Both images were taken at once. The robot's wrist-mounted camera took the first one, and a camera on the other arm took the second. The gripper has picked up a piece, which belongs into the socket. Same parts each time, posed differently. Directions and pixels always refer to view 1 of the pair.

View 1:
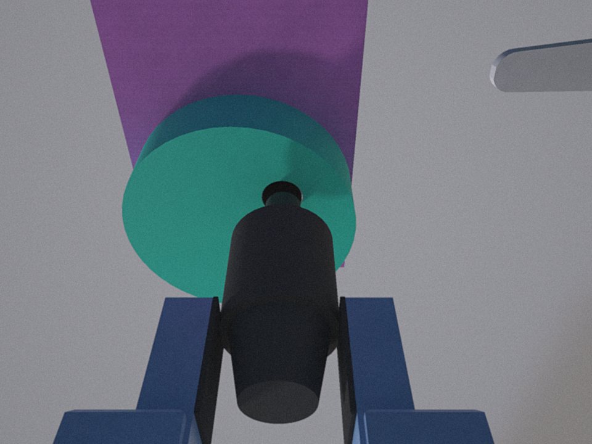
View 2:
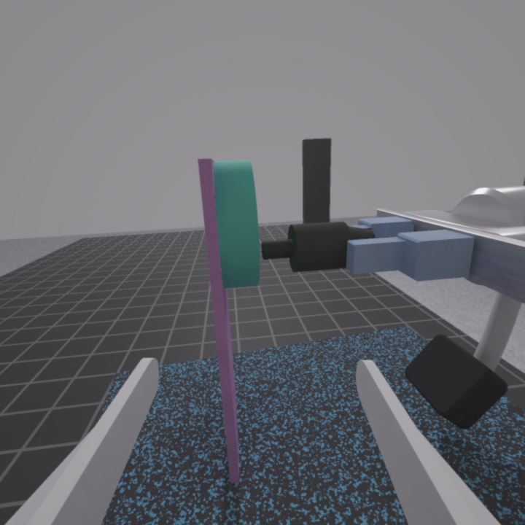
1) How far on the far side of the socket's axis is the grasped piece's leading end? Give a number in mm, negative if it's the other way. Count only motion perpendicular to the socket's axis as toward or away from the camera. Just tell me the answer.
0

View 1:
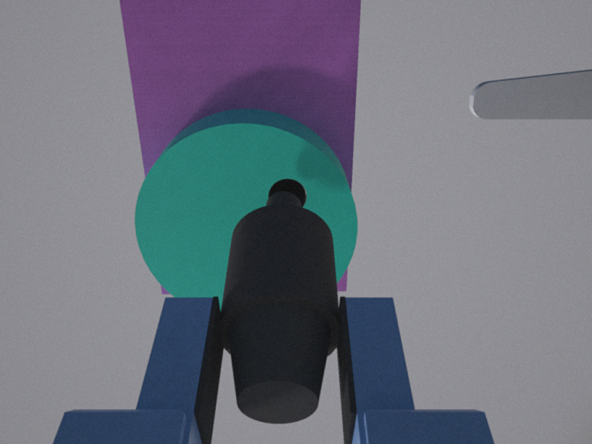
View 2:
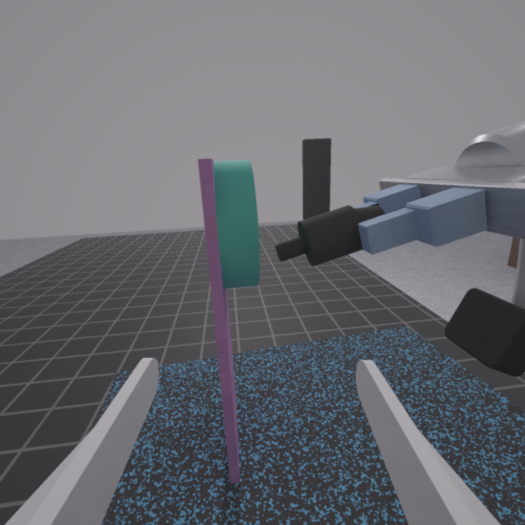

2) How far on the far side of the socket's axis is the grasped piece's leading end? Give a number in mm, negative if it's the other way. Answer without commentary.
-3

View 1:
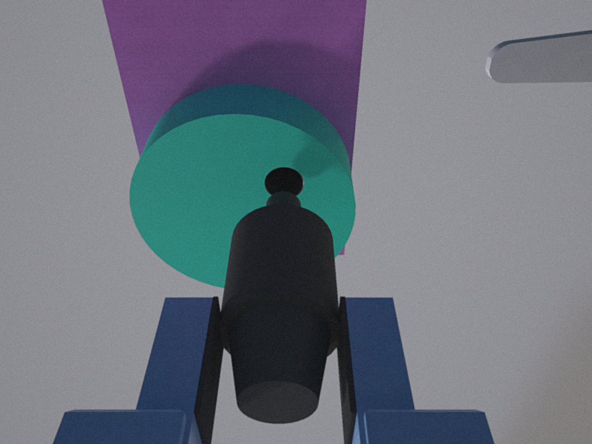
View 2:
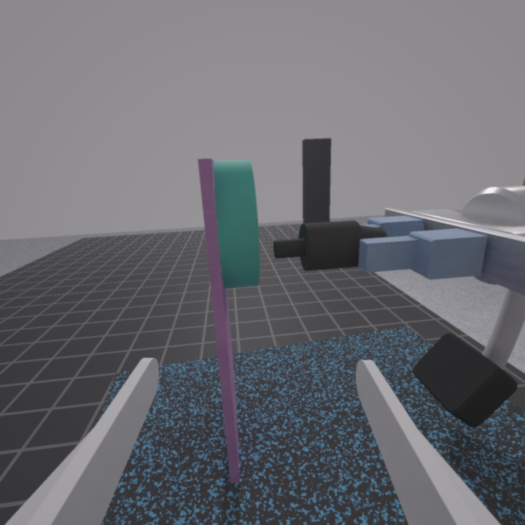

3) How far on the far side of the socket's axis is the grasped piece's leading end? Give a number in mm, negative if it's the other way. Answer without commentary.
0
